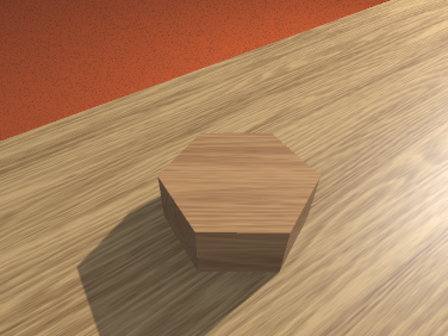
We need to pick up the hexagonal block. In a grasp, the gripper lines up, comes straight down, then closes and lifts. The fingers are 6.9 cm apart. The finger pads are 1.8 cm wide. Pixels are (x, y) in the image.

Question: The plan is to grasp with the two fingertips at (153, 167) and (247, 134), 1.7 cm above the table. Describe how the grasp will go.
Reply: It slips out as the fingers close.
